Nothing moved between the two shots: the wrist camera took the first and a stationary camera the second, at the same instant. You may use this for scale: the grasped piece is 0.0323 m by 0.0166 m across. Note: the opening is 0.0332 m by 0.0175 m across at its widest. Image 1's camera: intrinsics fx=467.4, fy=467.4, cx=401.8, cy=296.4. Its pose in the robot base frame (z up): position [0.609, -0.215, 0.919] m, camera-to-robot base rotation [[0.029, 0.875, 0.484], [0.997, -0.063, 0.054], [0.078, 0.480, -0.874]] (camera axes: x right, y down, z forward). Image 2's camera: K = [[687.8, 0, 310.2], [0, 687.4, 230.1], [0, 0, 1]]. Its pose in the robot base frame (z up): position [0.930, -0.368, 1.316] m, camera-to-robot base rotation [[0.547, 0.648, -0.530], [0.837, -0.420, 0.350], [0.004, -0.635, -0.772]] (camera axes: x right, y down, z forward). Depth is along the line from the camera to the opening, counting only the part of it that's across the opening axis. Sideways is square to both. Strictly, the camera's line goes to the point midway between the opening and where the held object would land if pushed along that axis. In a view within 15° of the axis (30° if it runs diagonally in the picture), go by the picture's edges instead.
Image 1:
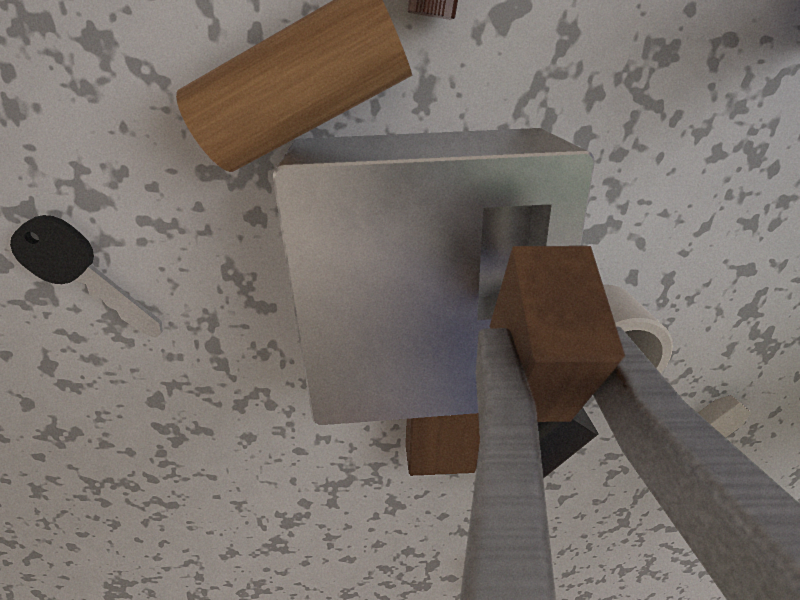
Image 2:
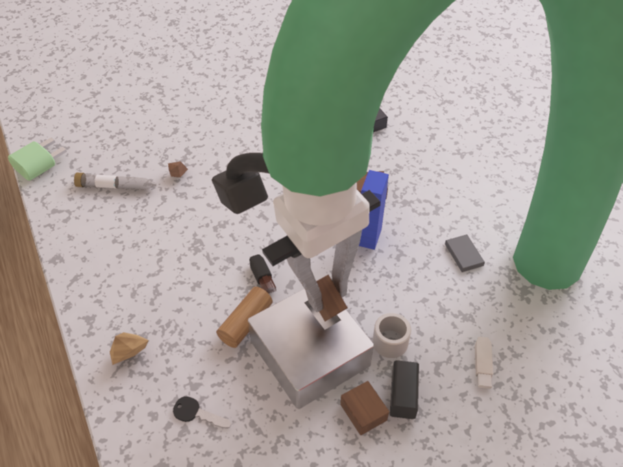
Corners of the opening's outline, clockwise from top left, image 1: (483, 207), (551, 204), (537, 316), (477, 320)
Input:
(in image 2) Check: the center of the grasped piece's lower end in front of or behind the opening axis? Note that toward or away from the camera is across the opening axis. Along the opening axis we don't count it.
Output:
Behind
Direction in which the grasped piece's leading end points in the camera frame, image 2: [-0.18, 0.25, 0.95]
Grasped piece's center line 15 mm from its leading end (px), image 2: (326, 298)
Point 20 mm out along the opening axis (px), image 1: (536, 302)
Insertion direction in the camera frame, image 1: [-0.08, -0.48, 0.87]
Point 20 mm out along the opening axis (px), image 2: (322, 298)
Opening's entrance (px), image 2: (322, 311)
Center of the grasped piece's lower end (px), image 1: (533, 287)
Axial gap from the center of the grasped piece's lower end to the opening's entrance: 14.6 mm
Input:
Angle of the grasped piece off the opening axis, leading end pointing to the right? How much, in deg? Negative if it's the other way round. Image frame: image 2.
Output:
-11.2
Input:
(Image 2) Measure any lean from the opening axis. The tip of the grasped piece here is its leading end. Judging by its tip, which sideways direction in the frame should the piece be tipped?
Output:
Right
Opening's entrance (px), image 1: (512, 265)
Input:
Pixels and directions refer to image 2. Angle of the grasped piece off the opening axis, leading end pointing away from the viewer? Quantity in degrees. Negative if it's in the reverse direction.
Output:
24.4
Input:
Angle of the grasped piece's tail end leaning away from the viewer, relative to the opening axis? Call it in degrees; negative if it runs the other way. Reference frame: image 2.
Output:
-24.4
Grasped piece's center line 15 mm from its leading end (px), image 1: (545, 342)
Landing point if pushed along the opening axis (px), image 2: (323, 310)
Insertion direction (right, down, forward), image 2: [0.00, 0.64, 0.77]
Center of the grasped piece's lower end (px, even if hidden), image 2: (323, 300)
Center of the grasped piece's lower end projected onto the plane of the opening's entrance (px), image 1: (516, 262)
